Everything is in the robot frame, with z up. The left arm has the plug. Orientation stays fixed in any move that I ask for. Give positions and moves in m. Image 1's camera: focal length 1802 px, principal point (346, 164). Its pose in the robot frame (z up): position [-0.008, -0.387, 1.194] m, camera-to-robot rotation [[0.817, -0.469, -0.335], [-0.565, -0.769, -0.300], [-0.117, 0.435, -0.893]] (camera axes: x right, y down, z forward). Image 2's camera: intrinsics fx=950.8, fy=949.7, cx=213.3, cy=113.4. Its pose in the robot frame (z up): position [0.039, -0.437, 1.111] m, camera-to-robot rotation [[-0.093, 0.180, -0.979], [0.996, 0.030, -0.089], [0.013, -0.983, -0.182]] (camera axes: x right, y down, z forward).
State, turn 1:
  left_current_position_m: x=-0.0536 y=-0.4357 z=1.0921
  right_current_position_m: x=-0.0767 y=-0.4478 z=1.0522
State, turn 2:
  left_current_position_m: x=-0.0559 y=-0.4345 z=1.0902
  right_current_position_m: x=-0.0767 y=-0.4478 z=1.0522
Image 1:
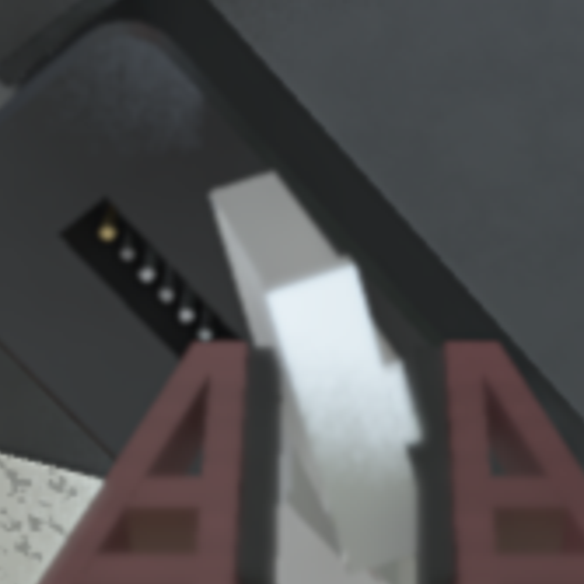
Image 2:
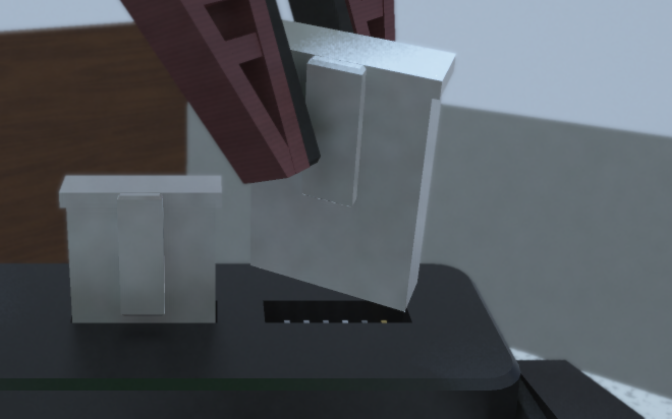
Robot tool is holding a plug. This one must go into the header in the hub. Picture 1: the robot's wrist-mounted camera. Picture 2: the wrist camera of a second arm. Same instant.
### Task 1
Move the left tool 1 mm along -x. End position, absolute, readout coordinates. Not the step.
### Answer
x=-0.0569 y=-0.4345 z=1.0902

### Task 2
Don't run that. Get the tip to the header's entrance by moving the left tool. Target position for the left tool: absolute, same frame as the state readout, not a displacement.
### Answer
x=-0.0693 y=-0.4333 z=1.0805
